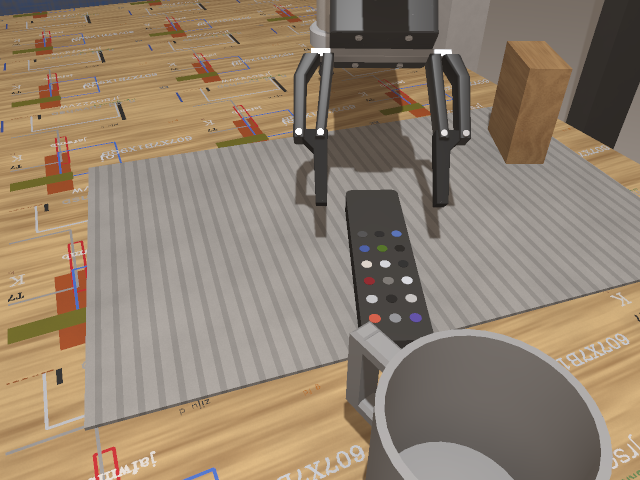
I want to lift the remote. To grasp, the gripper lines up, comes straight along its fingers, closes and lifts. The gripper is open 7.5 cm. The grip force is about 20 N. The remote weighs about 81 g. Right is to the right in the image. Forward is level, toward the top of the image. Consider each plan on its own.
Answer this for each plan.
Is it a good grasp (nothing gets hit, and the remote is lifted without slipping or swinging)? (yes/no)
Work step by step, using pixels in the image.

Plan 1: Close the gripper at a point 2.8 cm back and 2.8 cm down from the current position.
Open fingertips: (326, 261) and (435, 262)
Their height above the table: 0.6 cm
Way in: clear.
The fingers overlap it by 2.2 cm from their tips.
Width at the pads: 4.1 cm
Once gripped, the pads press on it head-on.
Weight: about 81 g
Center of mass: (381, 261)
The pads can hold that.
Answer: yes

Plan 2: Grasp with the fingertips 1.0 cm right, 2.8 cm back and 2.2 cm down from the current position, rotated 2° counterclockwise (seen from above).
Open fingertips: (341, 255) and (451, 253)
Their height above the table: 1.3 cm
Way in: clear.
The fingers overlap it by 1.3 cm from their tips.
Width at the pads: 4.0 cm
Once gripped, the pads press on it head-on.
Weight: about 81 g
Center of mass: (381, 261)
The pads can hold that.
Answer: yes

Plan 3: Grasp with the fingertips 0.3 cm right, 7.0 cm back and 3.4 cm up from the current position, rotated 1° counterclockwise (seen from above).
Open fingertips: (334, 227) and (469, 226)
Their height above the table: 6.8 cm
Way in: clear.
Between the pads: nothing. They close 6.6 cm to the side of it.
Answer: no

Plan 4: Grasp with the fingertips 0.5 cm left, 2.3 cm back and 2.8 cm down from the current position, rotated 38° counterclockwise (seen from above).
Open fingertips: (332, 278) and (412, 236)
Their height above the table: 0.7 cm
Way in: a finger hits the remote at (401, 209).
Answer: no

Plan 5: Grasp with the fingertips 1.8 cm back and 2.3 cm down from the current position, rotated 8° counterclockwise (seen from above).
Open fingertips: (327, 250) and (432, 241)
Their height above the table: 1.2 cm
Way in: clear.
The fingers overlap it by 1.4 cm from their tips.
Width at the pads: 4.2 cm
Once gripped, the pads press on it about 10° from head-on.
Weight: about 81 g
Center of mass: (381, 261)
The pads can hold that.
Answer: yes

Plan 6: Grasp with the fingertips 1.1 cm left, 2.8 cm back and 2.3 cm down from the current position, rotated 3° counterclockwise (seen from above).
Open fingertips: (310, 256) and (419, 253)
Their height above the table: 1.2 cm
Way in: clear.
The fingers overlap it by 1.4 cm from their tips.
Width at the pads: 4.0 cm
Once gripped, the pads press on it head-on.
Weight: about 81 g
Center of mass: (381, 261)
The pads can hold that.
Answer: yes

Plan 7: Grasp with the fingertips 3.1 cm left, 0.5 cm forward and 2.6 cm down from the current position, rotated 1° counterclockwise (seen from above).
Open fingertips: (283, 230) and (385, 230)
Their height above the table: 0.8 cm
Way in: a finger hits the remote at (394, 207).
Answer: no

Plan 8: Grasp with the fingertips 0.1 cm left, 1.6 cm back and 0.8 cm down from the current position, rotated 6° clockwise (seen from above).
Open fingertips: (325, 223) and (435, 231)
Their height above the table: 2.7 cm
Way in: clear.
Between the pads: nothing. They close 0.7 cm to the side of it.
Answer: no
